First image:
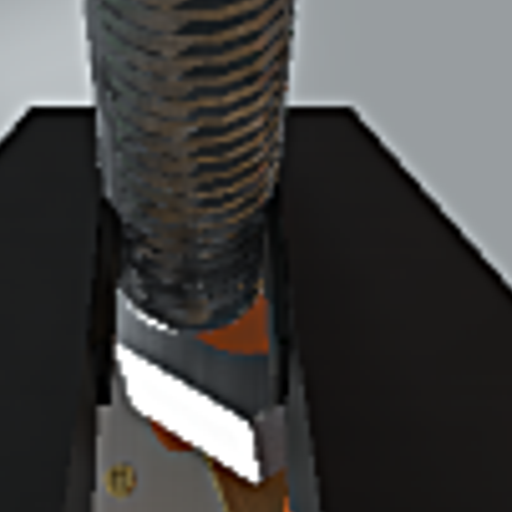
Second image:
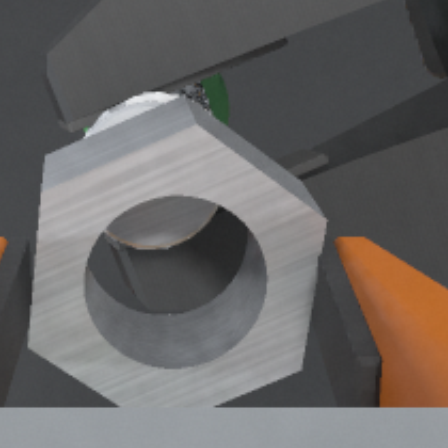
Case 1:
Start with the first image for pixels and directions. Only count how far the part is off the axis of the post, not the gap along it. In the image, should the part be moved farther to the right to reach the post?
No

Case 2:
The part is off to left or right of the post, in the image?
Right

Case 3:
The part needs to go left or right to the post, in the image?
Left

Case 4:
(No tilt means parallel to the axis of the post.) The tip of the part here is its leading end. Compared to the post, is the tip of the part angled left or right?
Left.

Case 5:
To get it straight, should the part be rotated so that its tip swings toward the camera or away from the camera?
Toward the camera

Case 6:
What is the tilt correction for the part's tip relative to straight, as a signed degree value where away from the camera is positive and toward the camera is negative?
-2°

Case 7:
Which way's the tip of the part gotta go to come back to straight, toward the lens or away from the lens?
Toward

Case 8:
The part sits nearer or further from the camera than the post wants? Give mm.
Further, 0.9 mm.

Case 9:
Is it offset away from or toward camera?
Away
